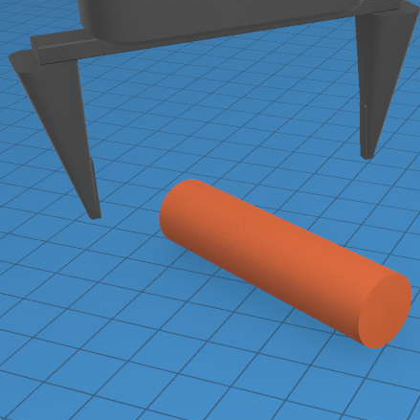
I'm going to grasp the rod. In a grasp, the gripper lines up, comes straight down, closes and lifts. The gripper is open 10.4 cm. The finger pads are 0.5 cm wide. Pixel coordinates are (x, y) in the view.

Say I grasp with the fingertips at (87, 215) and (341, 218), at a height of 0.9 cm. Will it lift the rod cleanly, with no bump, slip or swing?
No.
